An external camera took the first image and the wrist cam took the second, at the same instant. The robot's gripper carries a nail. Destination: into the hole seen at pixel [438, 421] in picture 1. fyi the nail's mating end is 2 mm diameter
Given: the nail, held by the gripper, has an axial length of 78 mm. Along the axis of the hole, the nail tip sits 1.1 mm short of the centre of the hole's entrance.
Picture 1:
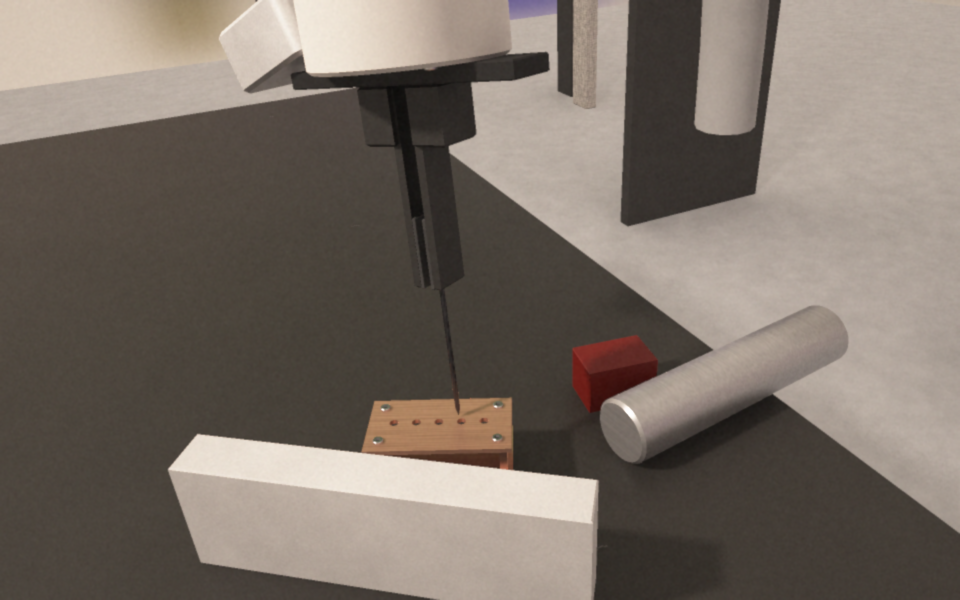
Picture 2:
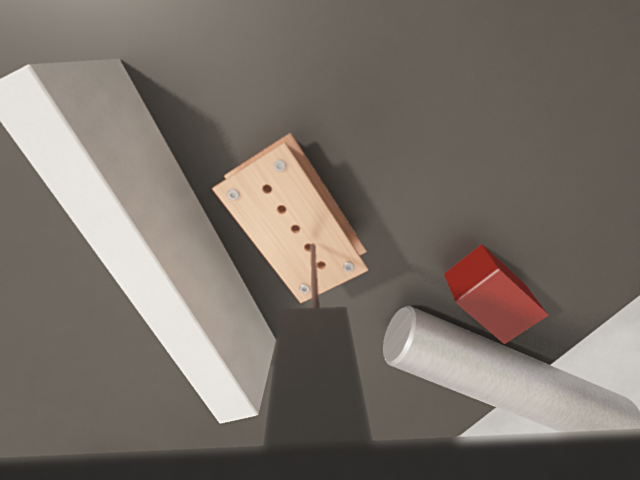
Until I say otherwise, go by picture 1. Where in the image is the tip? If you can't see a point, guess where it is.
x=458, y=414
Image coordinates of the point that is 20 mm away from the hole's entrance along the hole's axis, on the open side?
x=434, y=381
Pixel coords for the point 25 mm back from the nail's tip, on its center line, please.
x=451, y=358
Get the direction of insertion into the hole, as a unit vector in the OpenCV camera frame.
[0.06, 0.87, 0.50]
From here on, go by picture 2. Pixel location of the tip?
x=312, y=243
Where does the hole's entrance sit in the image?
x=295, y=228
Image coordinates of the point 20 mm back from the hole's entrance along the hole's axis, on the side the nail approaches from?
x=288, y=255
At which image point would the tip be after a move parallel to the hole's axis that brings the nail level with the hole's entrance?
x=313, y=241
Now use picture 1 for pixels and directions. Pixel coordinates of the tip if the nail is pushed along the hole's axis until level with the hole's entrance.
x=458, y=416
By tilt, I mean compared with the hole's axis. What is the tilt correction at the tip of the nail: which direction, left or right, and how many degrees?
Left, 2°
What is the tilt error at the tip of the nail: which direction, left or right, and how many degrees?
Right, 2°
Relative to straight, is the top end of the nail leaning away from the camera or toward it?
It leans 9 degrees away from the camera.
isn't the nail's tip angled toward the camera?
yes
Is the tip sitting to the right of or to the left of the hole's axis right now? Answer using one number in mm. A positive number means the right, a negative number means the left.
8
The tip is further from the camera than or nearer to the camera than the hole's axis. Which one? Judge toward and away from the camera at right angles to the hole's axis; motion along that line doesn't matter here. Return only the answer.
Further
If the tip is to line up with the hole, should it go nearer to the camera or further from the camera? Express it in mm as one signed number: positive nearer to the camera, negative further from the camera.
2
